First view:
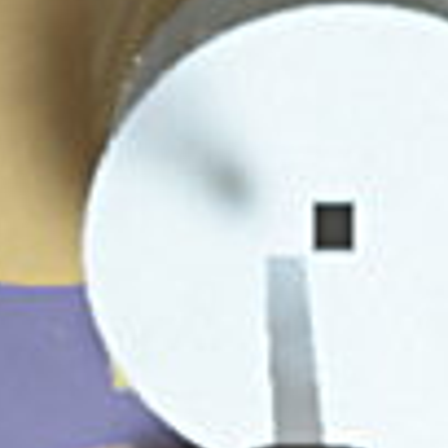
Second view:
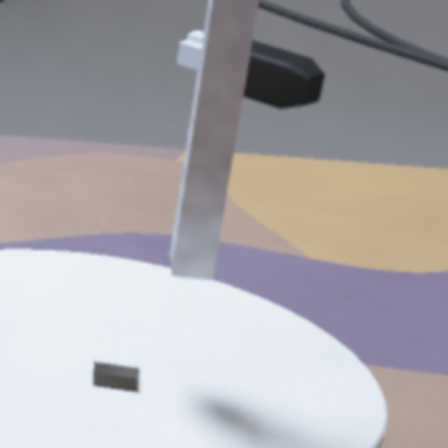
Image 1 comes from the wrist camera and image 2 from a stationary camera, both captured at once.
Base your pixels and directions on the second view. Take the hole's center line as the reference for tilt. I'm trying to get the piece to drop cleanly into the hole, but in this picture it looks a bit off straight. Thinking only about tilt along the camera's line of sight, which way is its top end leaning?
Toward the camera
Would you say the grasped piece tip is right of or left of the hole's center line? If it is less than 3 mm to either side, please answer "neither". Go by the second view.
Right
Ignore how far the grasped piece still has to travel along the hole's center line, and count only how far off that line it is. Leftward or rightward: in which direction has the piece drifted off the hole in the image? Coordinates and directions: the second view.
Rightward
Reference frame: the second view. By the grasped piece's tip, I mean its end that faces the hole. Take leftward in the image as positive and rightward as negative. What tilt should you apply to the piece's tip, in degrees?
2°
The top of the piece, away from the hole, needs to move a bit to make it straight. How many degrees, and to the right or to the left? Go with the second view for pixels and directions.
2° to the right
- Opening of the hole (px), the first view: (333, 227)
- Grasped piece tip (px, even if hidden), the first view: (284, 278)
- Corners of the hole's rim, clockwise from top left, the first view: (311, 200), (355, 200), (355, 253), (311, 253)
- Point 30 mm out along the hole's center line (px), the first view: (339, 321)
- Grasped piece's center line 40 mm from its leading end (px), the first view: (296, 418)
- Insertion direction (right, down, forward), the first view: [-0.01, -0.46, 0.89]
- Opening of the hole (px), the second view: (116, 376)
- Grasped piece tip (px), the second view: (190, 269)
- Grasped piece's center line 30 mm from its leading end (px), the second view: (224, 54)
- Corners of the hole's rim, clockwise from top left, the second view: (93, 360), (140, 367), (140, 393), (92, 386)
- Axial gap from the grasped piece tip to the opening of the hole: 17.3 mm
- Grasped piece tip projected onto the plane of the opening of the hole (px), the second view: (168, 384)
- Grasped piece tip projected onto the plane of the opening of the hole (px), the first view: (285, 226)
